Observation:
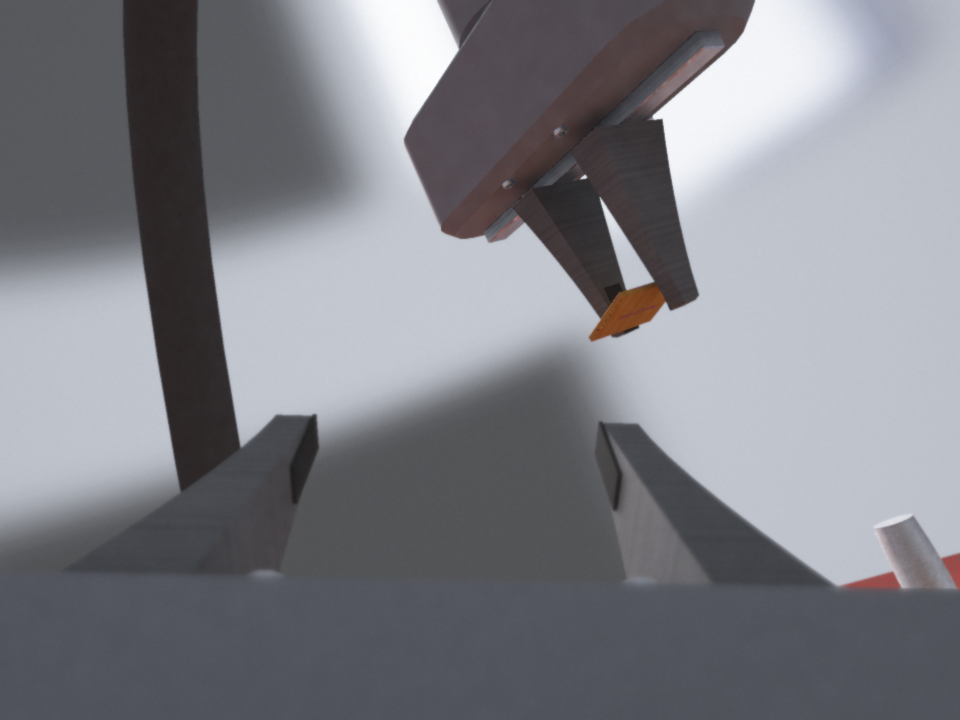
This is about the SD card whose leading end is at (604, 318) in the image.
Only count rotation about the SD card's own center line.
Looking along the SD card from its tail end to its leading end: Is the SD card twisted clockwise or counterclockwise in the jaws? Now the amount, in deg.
clockwise, 20°
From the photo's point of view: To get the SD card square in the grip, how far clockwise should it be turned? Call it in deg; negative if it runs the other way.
20
